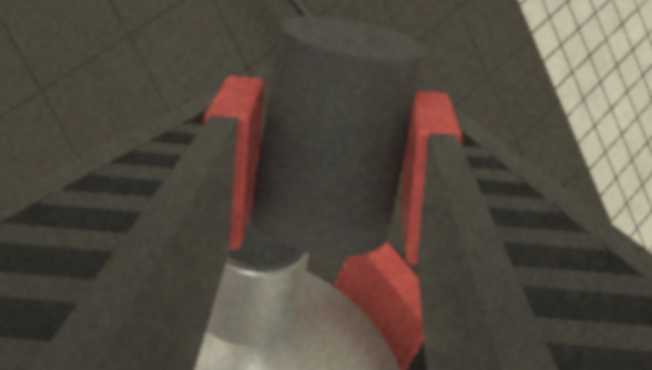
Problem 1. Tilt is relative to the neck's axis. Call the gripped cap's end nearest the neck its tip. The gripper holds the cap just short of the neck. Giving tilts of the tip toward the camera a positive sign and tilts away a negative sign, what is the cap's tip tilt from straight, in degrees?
+18.7°
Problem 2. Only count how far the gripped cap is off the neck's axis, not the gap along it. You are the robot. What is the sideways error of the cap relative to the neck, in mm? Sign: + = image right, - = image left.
+8 mm
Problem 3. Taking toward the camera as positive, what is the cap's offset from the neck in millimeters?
1 mm
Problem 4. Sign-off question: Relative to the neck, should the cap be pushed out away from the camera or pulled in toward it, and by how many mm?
Out away from the camera, 1 mm
